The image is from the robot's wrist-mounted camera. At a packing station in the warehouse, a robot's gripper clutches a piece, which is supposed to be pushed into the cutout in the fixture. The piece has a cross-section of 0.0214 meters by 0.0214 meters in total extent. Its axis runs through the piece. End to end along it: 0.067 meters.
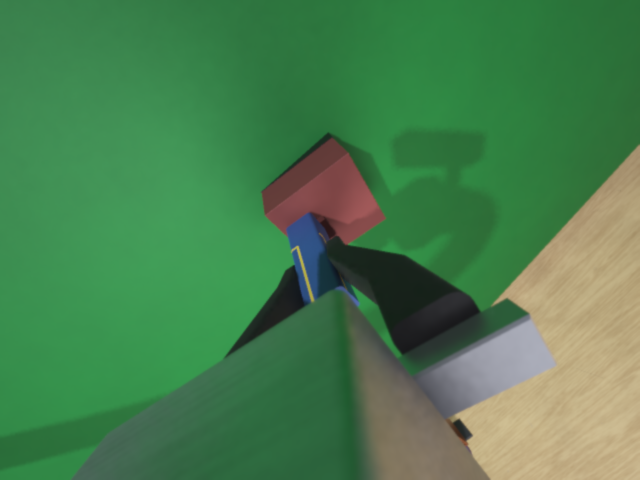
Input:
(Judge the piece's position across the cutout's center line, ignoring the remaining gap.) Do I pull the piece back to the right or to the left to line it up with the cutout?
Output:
right

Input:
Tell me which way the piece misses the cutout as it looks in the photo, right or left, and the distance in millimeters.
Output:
Left, 7.0 millimeters

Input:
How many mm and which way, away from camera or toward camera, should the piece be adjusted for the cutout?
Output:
8.8 mm away from the camera.

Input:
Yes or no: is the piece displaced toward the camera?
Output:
Yes

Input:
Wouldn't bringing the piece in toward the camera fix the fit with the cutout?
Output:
No
